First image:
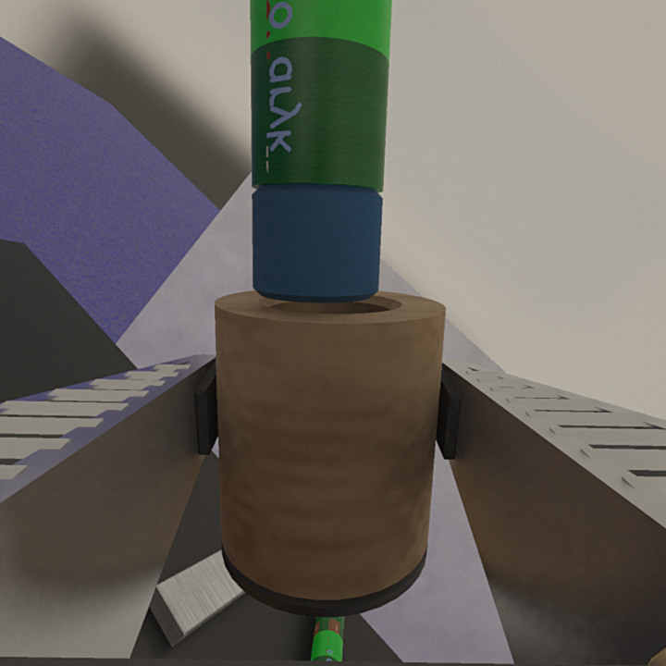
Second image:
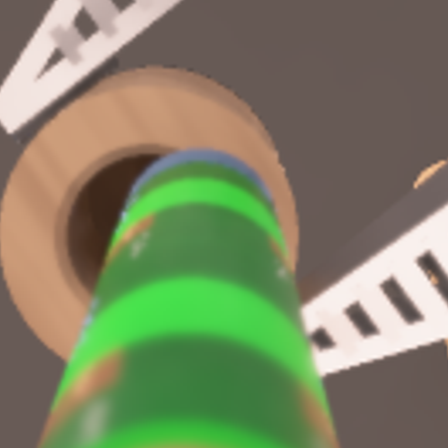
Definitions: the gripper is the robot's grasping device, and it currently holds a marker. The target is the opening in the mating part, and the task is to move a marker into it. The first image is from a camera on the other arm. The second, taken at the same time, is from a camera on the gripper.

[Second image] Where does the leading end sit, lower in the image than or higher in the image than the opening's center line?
higher
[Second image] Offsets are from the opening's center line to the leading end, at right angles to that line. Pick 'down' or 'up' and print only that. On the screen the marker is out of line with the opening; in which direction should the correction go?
down
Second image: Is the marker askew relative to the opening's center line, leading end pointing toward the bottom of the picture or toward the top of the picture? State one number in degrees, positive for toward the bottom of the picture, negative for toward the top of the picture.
0
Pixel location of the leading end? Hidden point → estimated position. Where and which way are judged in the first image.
[316, 294]
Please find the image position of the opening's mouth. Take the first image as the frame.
[330, 301]
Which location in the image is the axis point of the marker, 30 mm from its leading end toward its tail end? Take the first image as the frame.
[320, 70]
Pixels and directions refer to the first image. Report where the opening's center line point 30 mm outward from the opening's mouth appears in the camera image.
[335, 99]
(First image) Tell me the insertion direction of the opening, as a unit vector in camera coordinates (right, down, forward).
[-0.03, 0.98, 0.21]
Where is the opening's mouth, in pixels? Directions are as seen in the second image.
[148, 239]
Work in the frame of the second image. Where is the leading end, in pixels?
[200, 224]
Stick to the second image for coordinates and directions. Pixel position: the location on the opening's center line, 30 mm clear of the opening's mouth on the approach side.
[138, 284]
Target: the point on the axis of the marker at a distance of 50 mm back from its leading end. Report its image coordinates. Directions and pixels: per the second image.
[196, 306]
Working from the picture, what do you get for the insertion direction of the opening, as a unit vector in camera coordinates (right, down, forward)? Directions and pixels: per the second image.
[0.01, -0.25, 0.97]
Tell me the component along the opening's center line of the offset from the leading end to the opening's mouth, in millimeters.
2 mm
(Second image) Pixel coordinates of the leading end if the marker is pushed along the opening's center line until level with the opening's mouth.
[200, 222]
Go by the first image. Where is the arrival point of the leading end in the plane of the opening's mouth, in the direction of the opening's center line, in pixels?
[315, 307]
